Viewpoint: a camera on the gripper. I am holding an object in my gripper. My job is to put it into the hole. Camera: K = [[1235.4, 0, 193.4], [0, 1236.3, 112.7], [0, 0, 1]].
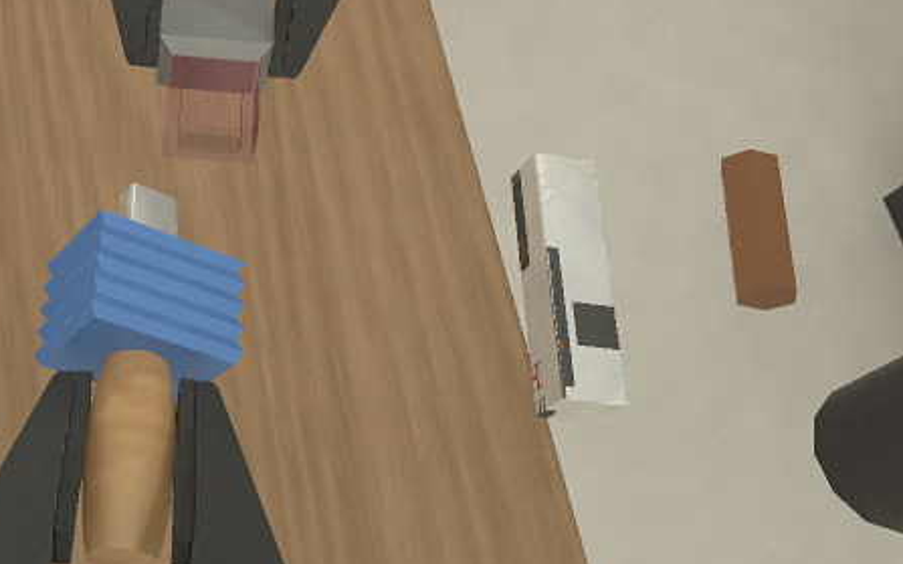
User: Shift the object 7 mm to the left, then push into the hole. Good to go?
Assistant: Not yet. That move goes the wrong way. Swing the object's tail end 5 deg away from the viewer, pivoting on its tip. Roll it 27 deg anticlockwise, as seen from its tail end. Move the object 7 mm to the right. Then guide it straight in.
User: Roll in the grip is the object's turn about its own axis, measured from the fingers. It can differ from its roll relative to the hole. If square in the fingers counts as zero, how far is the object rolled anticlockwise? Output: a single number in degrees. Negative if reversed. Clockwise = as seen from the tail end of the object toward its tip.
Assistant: -27
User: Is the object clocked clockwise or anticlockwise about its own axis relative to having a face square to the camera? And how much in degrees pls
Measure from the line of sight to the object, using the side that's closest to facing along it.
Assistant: clockwise, 27 deg
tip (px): [150, 197]
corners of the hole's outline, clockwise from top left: [178, 132], [242, 137], [239, 155], [176, 150]
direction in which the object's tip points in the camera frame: [0.04, -0.77, 0.64]
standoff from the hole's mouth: 8 mm
